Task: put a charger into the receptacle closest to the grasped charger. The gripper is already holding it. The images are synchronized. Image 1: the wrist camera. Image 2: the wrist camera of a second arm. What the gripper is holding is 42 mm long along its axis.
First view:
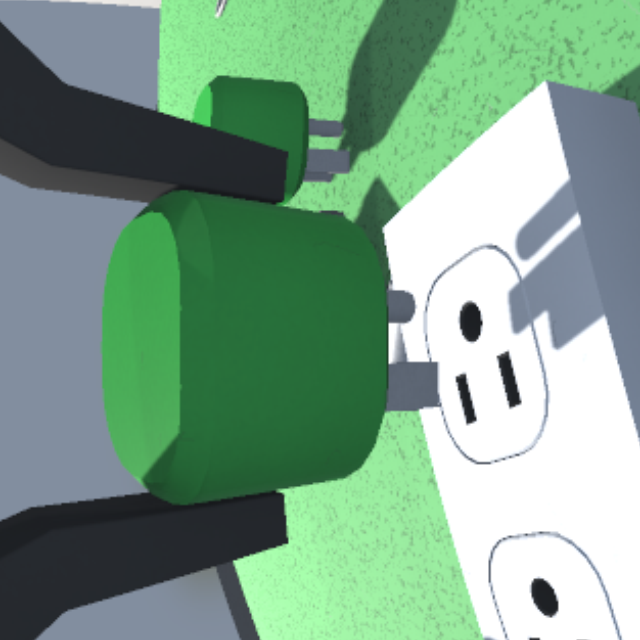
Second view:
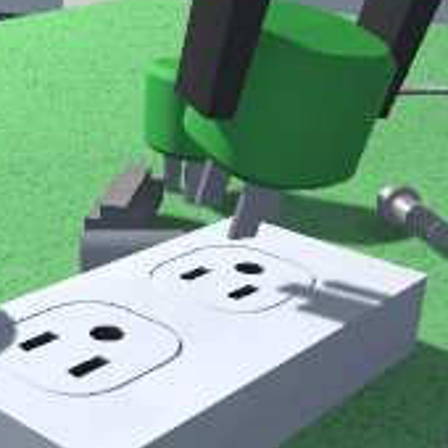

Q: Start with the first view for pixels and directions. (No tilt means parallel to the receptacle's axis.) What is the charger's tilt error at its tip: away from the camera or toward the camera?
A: The tip is off by 14° away from the camera.
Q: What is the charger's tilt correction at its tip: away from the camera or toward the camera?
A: The tip needs 14° toward the camera.
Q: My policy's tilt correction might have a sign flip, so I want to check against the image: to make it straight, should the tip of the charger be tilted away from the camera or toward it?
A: The tip should be tilted toward the camera.
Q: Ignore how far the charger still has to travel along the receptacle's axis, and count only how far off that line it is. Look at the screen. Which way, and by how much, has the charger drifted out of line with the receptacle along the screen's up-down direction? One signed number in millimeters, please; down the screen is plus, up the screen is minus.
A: -2.7 mm
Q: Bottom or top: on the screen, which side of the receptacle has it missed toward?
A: top
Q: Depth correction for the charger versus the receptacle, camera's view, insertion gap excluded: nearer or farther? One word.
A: nearer
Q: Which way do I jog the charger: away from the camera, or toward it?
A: toward
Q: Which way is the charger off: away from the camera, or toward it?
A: away
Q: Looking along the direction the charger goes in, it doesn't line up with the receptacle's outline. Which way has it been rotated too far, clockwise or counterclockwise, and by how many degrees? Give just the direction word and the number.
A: clockwise 17
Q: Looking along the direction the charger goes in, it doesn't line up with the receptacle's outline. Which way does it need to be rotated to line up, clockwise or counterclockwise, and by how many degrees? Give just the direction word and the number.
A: counterclockwise 17
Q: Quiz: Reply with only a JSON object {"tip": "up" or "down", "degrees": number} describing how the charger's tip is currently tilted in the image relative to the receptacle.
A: {"tip": "down", "degrees": 4}
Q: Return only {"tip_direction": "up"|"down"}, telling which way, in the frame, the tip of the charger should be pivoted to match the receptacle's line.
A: {"tip_direction": "up"}
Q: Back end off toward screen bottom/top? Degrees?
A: Toward screen top, 4°
